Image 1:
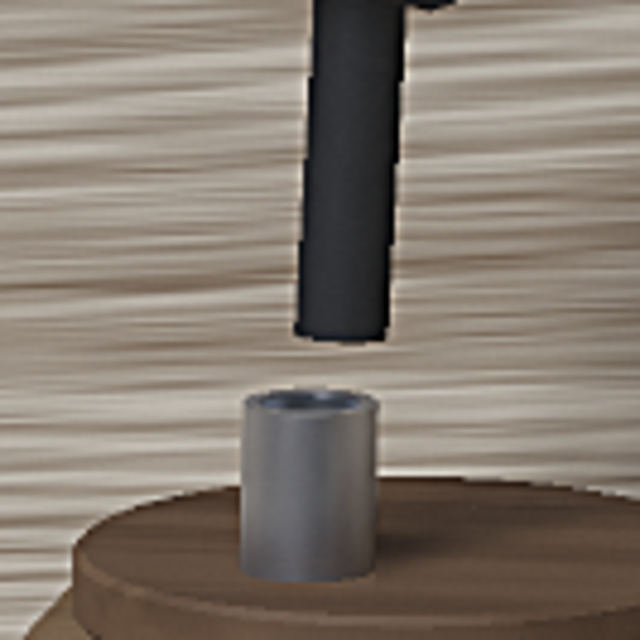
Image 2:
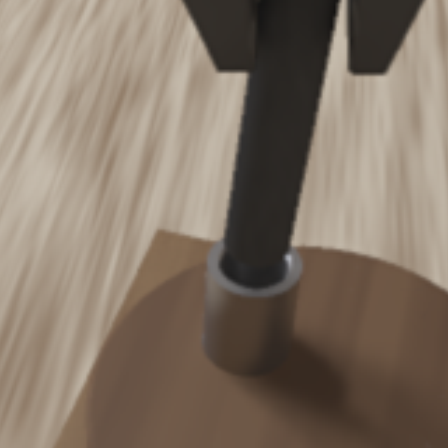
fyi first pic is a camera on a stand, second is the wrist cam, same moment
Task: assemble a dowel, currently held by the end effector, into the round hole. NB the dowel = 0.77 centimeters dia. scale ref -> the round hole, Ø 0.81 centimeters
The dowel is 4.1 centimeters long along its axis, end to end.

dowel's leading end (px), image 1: (341, 336)
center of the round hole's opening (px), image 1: (310, 401)
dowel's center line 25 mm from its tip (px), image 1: (358, 30)
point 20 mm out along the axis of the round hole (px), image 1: (315, 158)
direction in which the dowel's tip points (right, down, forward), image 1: [-0.06, 1.00, -0.02]
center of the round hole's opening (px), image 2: (254, 262)
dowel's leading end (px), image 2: (257, 242)
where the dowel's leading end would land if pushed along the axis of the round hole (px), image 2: (253, 276)
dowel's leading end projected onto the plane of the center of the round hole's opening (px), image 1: (339, 401)
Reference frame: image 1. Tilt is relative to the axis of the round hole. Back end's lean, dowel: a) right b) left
a
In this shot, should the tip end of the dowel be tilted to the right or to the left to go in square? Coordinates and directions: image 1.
It should be tilted to the right.
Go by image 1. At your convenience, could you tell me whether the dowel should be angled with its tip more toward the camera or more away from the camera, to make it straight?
Away
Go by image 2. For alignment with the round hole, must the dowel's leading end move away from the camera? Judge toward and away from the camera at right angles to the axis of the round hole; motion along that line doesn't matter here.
yes
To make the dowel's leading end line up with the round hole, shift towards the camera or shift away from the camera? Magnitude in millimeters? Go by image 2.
away, 2.4 mm
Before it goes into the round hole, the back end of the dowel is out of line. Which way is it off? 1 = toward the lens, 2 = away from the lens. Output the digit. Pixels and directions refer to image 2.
1
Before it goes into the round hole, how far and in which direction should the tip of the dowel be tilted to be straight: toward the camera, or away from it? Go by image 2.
2° toward the camera
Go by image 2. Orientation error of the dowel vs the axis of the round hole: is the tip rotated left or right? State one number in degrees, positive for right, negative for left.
-3
